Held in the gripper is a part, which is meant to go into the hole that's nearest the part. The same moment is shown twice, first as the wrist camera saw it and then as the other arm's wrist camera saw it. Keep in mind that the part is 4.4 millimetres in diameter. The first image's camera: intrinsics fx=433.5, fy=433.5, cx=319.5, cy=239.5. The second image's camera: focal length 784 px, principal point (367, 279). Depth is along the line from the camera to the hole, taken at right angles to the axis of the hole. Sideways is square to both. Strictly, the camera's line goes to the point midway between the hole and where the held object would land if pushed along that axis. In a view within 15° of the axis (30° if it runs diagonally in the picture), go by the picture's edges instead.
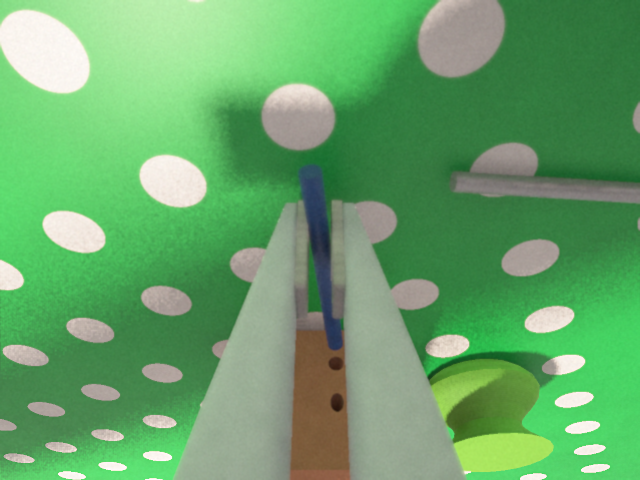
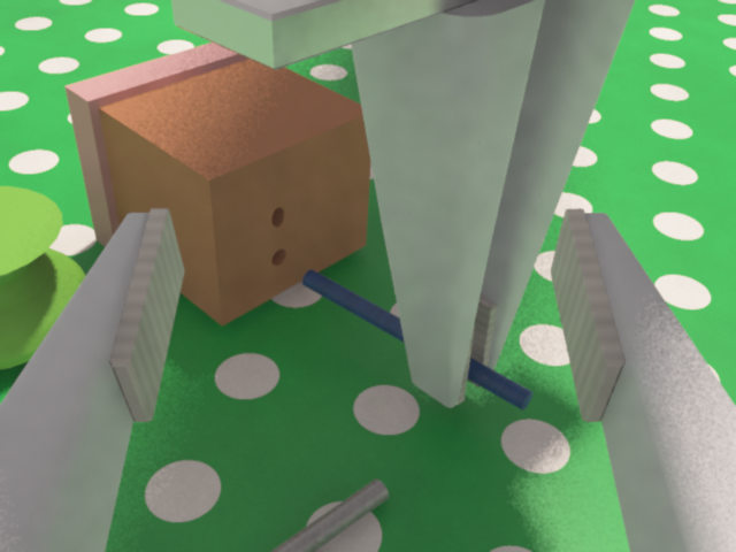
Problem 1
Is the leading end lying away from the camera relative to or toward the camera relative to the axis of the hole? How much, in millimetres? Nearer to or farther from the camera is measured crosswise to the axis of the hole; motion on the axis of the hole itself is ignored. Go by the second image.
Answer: Away, 0.7 mm
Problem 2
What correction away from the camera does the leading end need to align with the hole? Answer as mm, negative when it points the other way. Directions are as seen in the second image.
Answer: -0.7
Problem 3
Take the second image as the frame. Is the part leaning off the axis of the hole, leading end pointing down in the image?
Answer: Yes
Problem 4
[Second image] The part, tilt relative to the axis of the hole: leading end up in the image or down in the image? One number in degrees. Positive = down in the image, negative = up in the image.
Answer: 4
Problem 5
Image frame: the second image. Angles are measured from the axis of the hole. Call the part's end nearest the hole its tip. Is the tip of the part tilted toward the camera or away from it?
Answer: toward
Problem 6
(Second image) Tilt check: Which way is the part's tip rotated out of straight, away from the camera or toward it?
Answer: The tip is rotated 4° toward the camera.
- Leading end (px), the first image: (335, 343)
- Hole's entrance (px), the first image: (336, 363)
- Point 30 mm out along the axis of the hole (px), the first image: (339, 303)
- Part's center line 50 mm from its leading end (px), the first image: (315, 211)
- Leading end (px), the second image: (308, 277)
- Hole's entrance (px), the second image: (279, 257)
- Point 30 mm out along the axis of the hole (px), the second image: (366, 317)
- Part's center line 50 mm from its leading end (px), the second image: (486, 377)
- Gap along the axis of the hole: 10.2 mm
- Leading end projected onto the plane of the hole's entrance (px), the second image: (280, 258)
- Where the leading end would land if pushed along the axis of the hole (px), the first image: (334, 361)
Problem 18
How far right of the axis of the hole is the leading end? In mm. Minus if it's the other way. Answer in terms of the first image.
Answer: -0.5
